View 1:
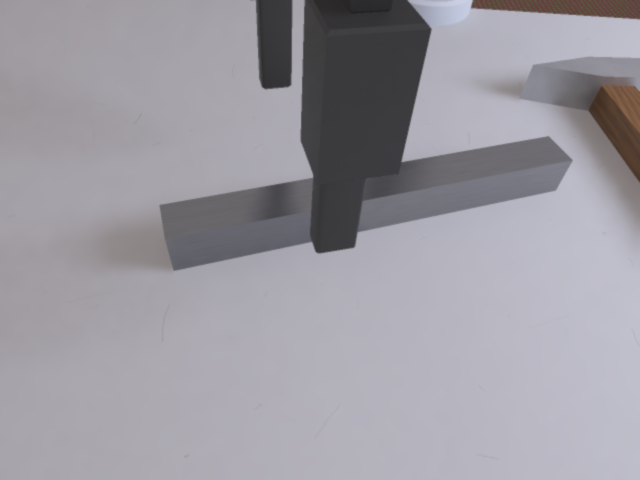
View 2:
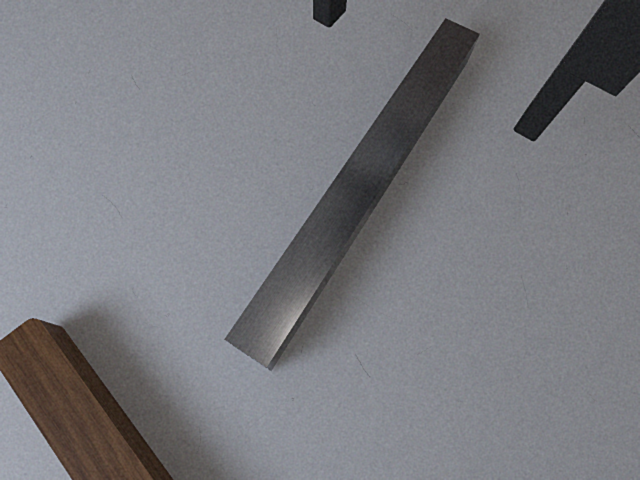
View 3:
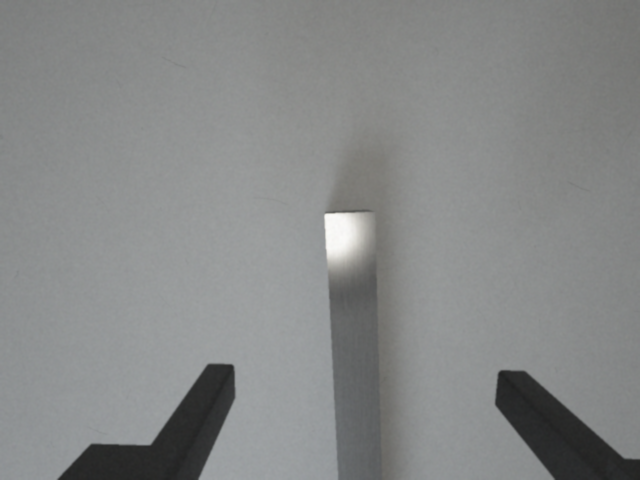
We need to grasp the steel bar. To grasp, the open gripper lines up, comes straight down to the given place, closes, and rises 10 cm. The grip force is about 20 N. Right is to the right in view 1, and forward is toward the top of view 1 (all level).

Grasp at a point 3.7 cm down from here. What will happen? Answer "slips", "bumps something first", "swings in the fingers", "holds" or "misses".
swings in the fingers
